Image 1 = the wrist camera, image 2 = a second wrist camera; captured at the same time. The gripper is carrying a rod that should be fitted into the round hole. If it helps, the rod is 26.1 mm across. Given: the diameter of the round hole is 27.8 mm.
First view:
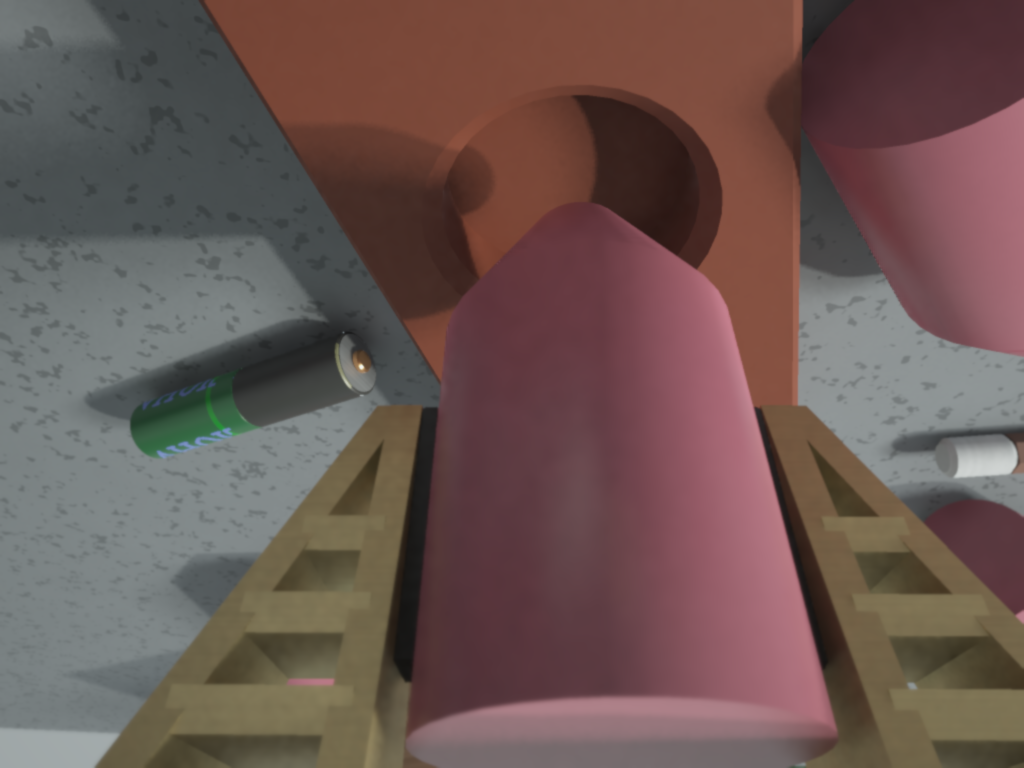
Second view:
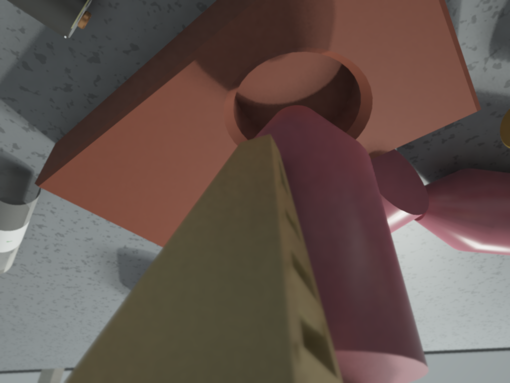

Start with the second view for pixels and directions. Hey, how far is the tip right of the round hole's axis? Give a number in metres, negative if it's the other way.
-0.0006
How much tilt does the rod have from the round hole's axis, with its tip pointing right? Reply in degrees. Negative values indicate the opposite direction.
+1
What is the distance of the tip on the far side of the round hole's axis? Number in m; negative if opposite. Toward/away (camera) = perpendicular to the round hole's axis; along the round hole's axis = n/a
+0.0009
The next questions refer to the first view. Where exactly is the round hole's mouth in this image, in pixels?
[570, 227]
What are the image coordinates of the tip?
[577, 240]
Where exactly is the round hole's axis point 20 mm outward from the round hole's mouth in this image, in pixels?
[580, 370]
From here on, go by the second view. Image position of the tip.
[295, 124]
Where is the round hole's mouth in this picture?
[297, 116]
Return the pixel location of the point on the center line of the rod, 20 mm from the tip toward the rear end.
[302, 197]
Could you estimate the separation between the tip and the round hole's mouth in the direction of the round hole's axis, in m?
0.0012
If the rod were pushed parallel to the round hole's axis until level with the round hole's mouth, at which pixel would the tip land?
[294, 120]
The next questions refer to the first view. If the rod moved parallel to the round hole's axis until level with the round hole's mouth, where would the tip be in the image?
[577, 233]
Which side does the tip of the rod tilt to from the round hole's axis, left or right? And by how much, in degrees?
0 deg
